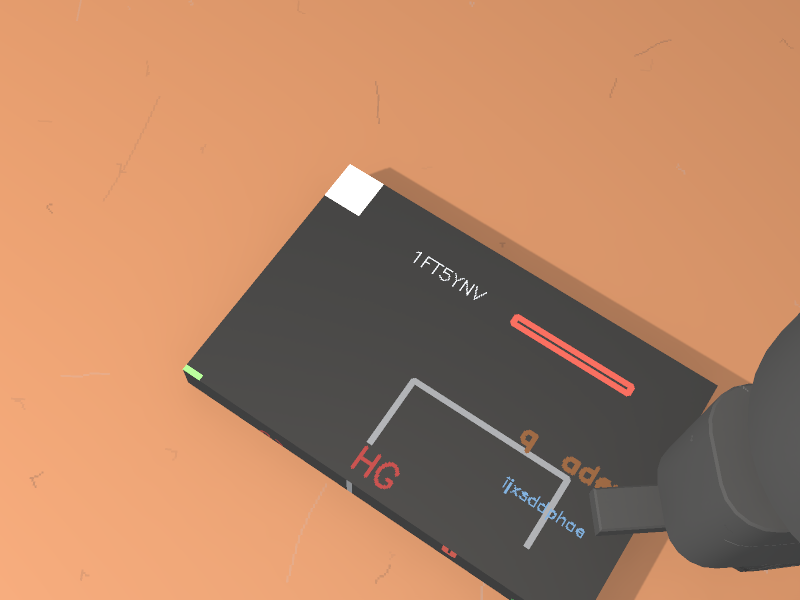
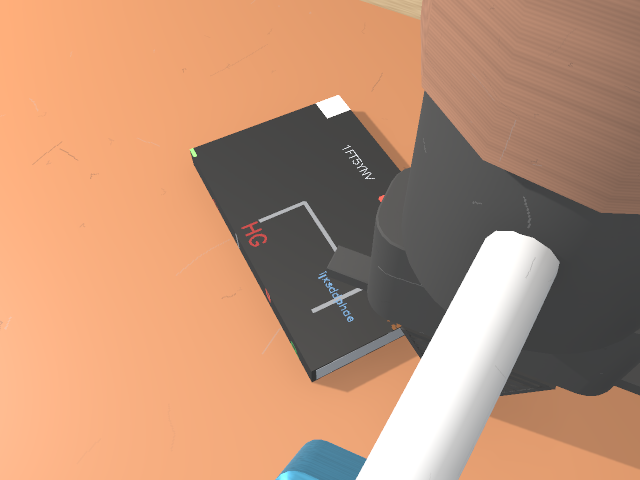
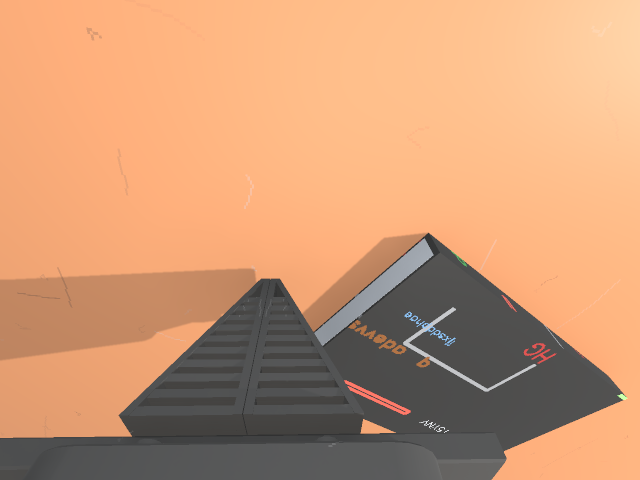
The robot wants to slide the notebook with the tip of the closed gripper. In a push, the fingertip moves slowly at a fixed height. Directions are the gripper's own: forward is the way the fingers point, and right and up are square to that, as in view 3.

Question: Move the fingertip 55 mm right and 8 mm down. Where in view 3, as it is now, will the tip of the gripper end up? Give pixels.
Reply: [421, 312]

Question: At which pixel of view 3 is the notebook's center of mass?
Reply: [455, 379]

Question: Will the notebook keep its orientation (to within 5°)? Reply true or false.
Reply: false
